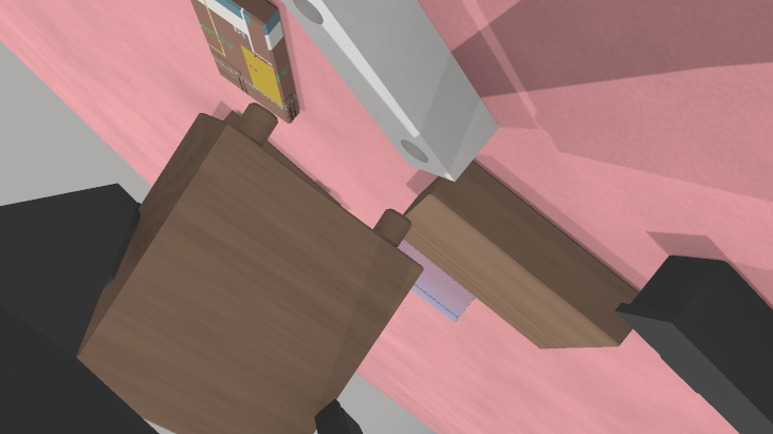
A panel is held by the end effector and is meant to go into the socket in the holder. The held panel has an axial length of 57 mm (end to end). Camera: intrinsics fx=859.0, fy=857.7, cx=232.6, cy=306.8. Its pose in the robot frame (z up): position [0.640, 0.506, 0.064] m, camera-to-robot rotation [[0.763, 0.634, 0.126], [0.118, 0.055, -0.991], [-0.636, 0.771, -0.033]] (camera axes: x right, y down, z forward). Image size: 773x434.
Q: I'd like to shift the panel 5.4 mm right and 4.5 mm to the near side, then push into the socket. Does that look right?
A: Not yet. That move goes the wrong way. Tilt the panel's tail end 6 degrees left and 6 degrees to the near side, pivoting on its leading end. Turn it 5 degrees clockwise, as seen from its tail end. Shift the panel 5.4 mm left and 4.5 mm to the near side. Then slide it straight in.
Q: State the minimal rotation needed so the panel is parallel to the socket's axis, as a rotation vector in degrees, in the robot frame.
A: [-5, -7, 0]
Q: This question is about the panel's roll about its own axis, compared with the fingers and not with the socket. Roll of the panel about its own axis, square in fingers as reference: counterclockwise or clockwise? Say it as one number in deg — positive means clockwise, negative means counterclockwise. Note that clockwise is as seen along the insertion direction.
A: 19
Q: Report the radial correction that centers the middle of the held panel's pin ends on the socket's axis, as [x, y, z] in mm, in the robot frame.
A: [-5.8, 4.0, 0.0]
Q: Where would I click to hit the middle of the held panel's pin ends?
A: [337, 166]
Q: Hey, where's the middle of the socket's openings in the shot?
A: [365, 85]
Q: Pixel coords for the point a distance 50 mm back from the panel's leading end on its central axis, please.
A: [189, 391]
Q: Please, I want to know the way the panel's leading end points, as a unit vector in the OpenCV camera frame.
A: [0.55, -0.83, -0.07]
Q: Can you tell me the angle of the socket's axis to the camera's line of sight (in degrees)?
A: 72 degrees
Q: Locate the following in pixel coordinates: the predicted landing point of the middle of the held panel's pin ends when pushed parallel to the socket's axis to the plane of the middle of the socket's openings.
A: [382, 111]
